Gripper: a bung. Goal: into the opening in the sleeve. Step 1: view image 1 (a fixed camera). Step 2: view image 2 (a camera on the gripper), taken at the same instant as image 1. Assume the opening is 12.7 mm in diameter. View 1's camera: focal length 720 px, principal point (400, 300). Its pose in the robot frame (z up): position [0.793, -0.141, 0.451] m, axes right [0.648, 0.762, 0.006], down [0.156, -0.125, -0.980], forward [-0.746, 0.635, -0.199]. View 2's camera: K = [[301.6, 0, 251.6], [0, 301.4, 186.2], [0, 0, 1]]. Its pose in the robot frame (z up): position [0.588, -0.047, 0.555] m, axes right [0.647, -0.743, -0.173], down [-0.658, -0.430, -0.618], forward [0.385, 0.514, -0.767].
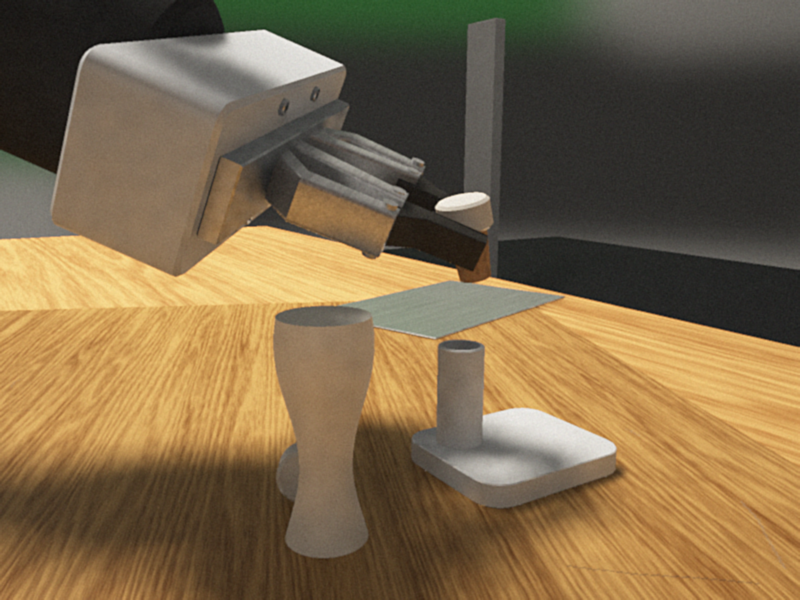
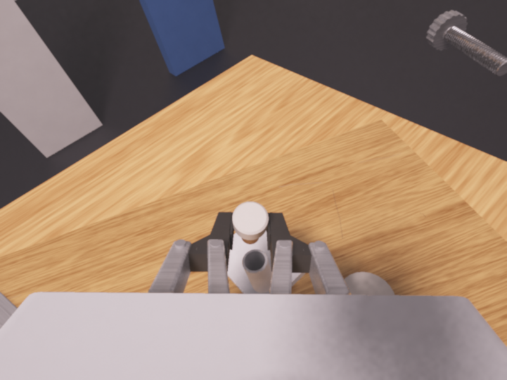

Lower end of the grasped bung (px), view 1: (475, 277)
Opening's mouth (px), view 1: (461, 345)
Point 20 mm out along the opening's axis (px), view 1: (462, 286)
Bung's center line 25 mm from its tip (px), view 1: (462, 202)
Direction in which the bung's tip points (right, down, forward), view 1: [0.20, 0.92, 0.34]
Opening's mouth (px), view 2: (254, 260)
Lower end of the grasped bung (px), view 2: (250, 235)
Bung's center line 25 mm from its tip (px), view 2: (250, 217)
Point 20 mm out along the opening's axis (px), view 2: (248, 245)
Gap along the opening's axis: 23.3 mm
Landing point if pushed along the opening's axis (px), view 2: (257, 254)
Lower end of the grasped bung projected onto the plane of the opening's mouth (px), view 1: (473, 346)
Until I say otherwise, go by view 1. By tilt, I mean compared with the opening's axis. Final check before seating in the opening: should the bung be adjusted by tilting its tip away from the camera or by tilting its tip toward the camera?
It should be adjusted by tilting its tip 10° toward the camera.
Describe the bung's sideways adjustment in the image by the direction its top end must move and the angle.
Right, 11°
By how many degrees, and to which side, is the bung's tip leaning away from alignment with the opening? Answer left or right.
11 degrees, right
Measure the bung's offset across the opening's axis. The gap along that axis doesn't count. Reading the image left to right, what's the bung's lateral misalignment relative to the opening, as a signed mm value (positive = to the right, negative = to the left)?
+4.0 mm
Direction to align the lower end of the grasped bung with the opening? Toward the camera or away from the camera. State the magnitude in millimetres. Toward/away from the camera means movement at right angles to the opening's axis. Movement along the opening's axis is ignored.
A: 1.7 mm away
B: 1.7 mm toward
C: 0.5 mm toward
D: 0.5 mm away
A
